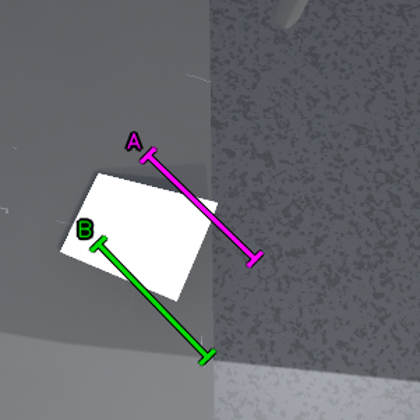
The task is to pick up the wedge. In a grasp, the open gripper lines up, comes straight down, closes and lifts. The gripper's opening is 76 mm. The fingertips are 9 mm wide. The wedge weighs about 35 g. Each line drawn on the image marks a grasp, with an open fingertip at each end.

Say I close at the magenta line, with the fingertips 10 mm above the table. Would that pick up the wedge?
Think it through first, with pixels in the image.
Open fingertips: (148, 155) and (255, 259)
Way in: clear.
The fingers overlap it by 13 mm from their tips.
They meet a corner or a slope.
That's too steep for friction to hold.
Answer: No.
